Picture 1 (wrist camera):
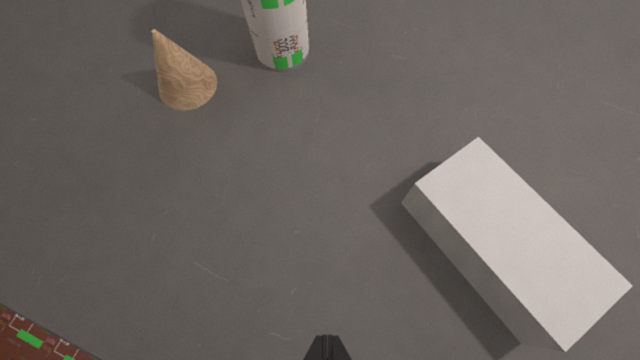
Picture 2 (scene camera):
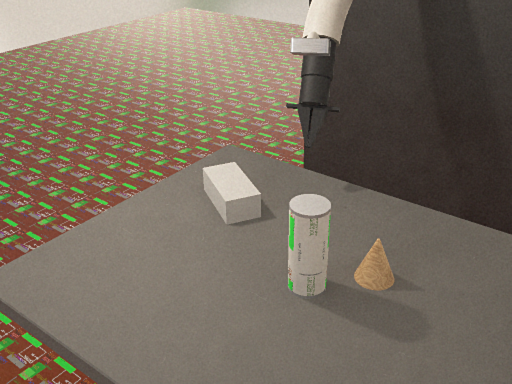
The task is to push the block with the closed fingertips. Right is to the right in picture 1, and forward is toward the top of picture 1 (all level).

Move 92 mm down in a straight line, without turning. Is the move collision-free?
No
